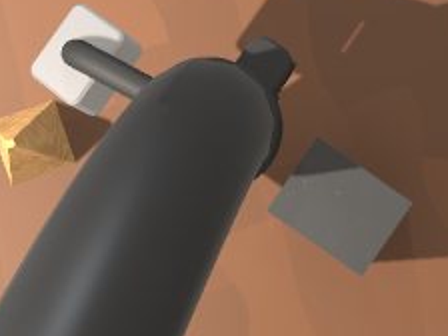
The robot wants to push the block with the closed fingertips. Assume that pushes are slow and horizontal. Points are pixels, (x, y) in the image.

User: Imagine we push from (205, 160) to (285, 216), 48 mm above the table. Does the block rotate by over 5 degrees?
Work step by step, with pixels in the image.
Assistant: In the image, it goes mostly right.
The center of mass is at (339, 203).
The push's line passes below the center of mass.
Pushing right, below the center of mass, turns it counterclockwise.
Answer: Yes
